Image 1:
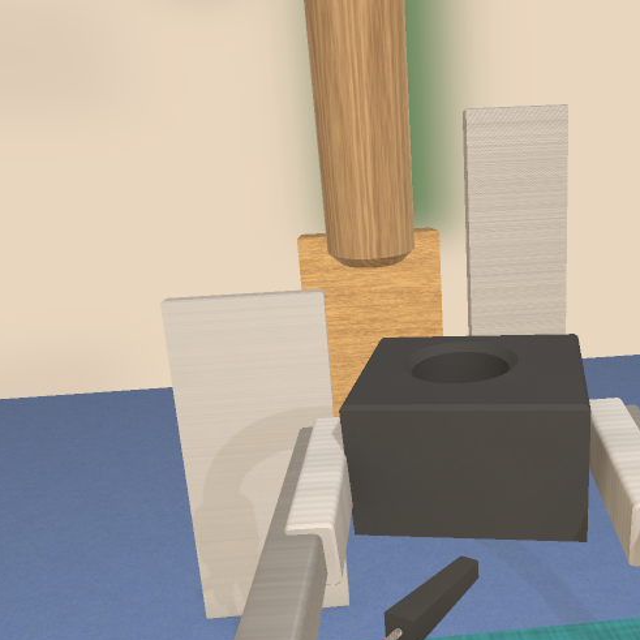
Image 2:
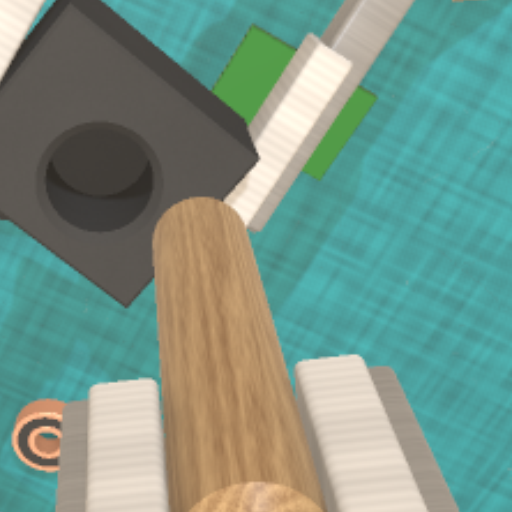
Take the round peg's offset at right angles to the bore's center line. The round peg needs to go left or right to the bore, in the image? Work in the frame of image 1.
Right
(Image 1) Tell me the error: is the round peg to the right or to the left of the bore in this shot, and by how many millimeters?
To the left, 15 millimeters
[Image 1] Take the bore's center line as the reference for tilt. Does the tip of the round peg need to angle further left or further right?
Further right
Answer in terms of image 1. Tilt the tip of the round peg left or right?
Right
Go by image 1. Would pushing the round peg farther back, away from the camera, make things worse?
No
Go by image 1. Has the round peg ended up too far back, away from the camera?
No
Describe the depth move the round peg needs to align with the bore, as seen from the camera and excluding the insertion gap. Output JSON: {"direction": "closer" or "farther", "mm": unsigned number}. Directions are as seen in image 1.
{"direction": "farther", "mm": 7}
